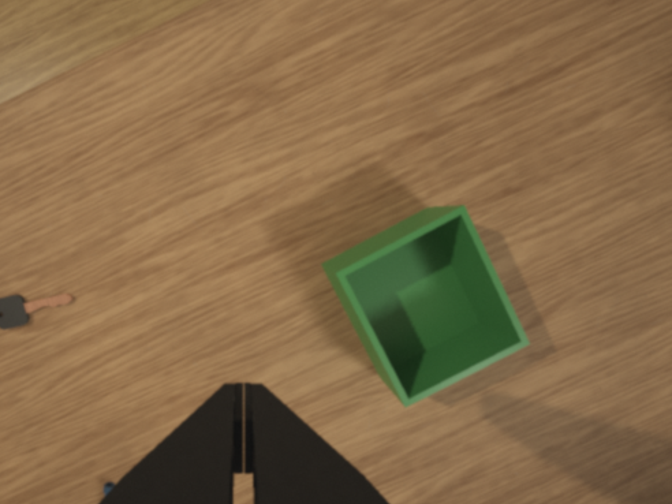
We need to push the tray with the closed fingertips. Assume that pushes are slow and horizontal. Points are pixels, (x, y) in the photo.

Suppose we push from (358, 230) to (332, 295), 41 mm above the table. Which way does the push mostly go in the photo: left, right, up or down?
down

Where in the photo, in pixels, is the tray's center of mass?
(414, 299)

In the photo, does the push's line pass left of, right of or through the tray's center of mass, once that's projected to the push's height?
Left of it

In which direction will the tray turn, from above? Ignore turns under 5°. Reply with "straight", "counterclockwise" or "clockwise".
counterclockwise
